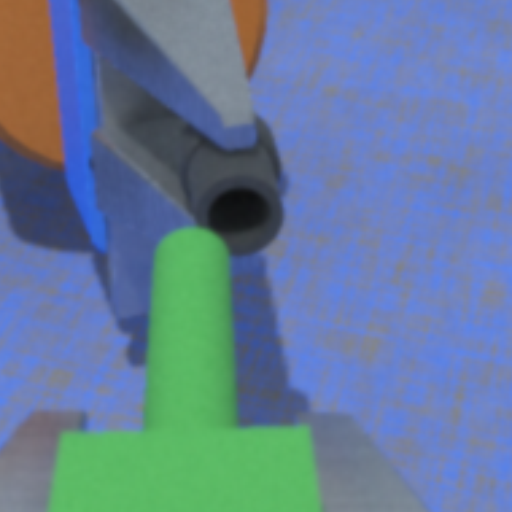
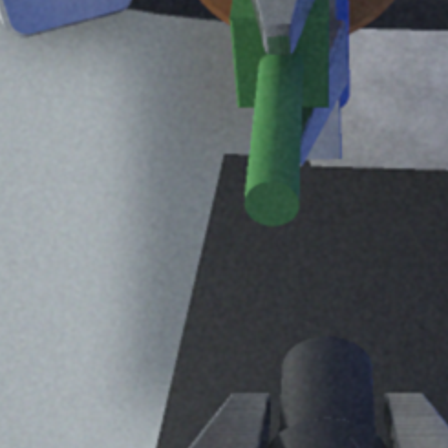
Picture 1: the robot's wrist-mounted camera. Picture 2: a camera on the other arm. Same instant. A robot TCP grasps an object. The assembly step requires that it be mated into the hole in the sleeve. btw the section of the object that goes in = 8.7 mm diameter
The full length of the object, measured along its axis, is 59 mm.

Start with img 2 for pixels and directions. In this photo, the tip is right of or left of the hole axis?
left
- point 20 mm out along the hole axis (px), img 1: [253, 286]
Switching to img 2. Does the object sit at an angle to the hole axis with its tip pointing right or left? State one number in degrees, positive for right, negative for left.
0.5
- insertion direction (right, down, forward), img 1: [-0.04, -0.50, 0.87]
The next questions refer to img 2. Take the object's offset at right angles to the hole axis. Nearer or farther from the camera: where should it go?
farther
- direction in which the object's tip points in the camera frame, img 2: [0.01, 0.73, -0.69]
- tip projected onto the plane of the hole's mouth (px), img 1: [180, 161]
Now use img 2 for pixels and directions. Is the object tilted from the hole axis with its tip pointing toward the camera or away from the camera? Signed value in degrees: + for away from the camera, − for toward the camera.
3.2
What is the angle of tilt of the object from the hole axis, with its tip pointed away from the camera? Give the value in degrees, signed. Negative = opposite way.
3.2
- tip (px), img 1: [191, 262]
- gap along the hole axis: 29.4 mm
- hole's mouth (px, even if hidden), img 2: [327, 369]
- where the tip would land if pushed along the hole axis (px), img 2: [260, 327]
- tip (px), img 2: [271, 204]
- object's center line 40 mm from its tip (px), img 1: [190, 481]
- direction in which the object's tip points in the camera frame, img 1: [0.02, -0.50, 0.87]
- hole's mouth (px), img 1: [239, 216]
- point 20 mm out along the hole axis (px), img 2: [327, 279]
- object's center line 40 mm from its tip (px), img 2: [280, 79]
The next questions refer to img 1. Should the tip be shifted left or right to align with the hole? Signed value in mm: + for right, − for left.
6.8
